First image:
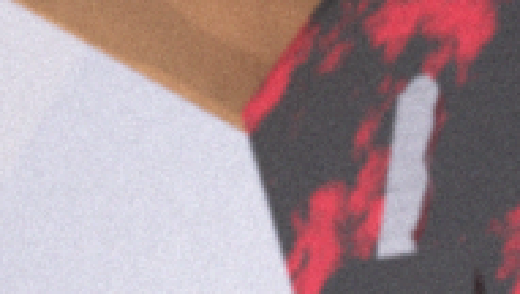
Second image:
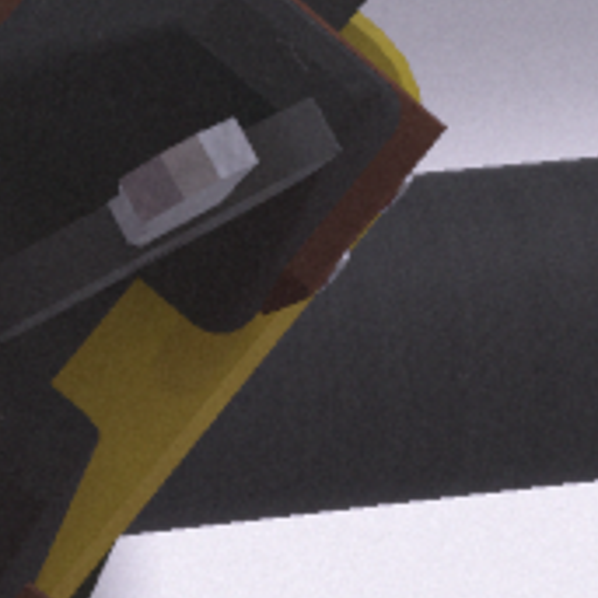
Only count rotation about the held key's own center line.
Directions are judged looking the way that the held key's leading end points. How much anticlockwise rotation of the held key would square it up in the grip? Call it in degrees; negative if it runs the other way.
-22
